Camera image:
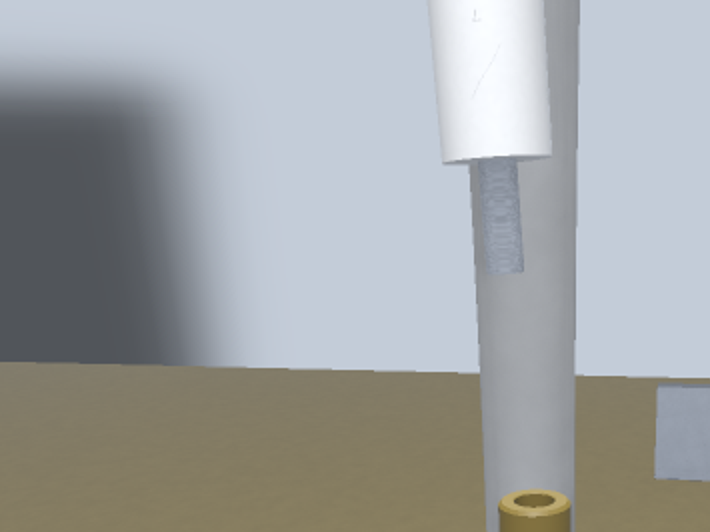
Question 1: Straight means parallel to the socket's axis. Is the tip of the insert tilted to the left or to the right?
The tip is tilted to the right.
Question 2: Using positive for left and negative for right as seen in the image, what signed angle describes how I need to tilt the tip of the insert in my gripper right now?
3°
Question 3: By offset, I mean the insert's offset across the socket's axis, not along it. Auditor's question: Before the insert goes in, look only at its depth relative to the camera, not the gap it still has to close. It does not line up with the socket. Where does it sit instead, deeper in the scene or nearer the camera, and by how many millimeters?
Deeper in the scene, 1.1 mm
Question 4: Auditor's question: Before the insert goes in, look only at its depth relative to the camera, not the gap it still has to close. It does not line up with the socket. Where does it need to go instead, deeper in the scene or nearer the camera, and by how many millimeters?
Nearer the camera, 1.1 mm
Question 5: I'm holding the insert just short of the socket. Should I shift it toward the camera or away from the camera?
I should shift it toward the camera.
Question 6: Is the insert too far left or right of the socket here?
left
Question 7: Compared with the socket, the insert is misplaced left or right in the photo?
Left
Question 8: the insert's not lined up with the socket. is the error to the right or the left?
to the left
